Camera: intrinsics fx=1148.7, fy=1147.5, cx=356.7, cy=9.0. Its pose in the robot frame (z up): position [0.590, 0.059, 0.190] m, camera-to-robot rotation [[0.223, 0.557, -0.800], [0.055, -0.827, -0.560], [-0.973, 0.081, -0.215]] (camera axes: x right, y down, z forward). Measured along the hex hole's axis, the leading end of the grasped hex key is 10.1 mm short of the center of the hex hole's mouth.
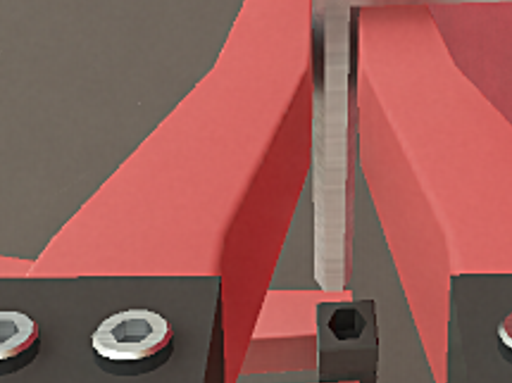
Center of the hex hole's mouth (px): (347,323)
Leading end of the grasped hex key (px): (333,278)
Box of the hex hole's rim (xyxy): [328, 307, 365, 339]
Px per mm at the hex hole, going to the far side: 5.7
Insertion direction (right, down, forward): [-0.02, 0.71, 0.70]
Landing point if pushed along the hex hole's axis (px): (332,313)
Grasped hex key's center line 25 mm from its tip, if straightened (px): (334,178)

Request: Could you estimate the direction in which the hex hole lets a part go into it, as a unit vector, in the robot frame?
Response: [-0.17, -0.98, -0.07]

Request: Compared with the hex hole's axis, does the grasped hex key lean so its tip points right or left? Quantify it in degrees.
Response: 0 degrees

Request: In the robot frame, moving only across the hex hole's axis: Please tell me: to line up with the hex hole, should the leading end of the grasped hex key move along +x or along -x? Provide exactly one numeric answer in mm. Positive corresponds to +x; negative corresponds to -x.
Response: +2

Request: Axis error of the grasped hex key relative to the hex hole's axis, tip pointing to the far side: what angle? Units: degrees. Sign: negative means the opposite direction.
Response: 0

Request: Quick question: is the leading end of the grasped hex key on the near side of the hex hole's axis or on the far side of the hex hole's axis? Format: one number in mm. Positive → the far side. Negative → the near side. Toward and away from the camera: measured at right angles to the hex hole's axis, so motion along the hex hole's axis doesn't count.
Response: +2

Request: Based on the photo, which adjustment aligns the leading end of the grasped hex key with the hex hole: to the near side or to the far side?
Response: Near side
